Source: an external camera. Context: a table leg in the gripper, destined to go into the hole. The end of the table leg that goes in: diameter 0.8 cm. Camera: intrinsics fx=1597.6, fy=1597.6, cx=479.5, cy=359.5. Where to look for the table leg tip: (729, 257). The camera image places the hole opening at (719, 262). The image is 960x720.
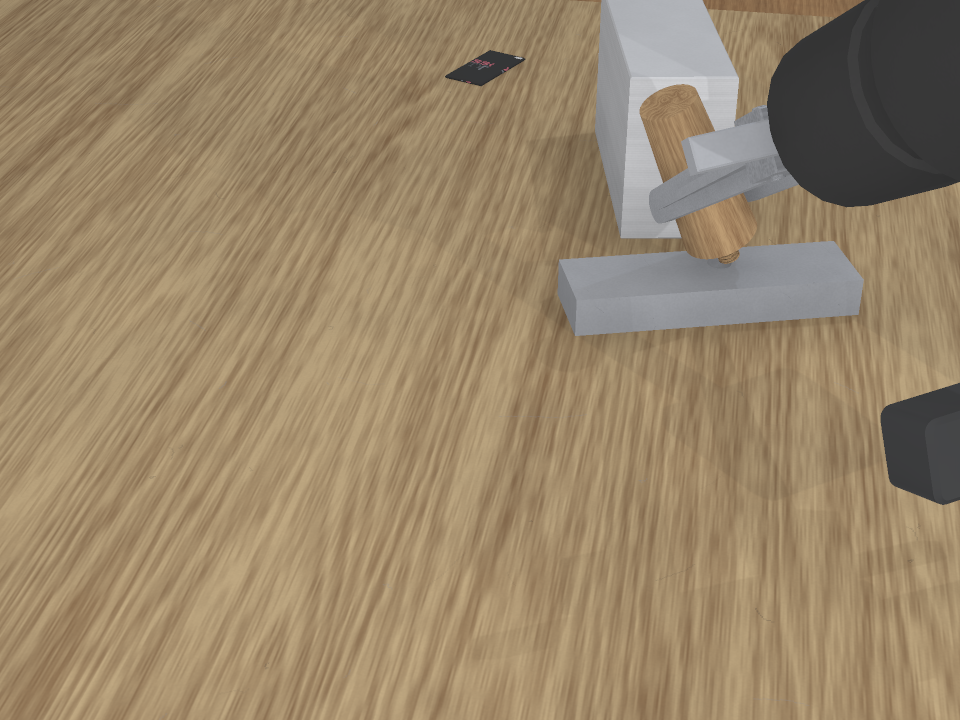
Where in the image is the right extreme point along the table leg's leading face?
(739, 254)

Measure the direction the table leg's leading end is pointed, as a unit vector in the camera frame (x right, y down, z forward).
[0.39, 0.72, 0.57]

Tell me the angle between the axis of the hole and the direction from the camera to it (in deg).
63°

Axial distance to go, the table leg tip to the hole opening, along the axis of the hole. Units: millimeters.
2 mm

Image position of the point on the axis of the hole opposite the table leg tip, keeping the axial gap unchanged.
(719, 258)

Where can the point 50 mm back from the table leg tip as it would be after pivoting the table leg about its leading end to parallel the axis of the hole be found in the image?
(742, 125)

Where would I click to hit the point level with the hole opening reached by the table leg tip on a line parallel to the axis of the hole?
(729, 261)

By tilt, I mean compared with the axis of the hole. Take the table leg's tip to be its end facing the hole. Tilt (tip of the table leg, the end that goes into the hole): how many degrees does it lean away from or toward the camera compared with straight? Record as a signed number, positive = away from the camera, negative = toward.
11°

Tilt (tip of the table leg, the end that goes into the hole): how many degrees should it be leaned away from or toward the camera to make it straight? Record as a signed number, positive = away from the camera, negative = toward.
-11°

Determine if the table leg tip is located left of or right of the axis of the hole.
Right

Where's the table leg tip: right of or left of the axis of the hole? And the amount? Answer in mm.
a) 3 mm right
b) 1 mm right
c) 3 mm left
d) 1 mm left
a

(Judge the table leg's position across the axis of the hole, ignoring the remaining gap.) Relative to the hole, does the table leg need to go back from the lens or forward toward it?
Forward toward the lens, 2 mm.

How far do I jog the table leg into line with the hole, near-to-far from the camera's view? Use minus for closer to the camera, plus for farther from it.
-2 mm

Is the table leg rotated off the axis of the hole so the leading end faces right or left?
Right
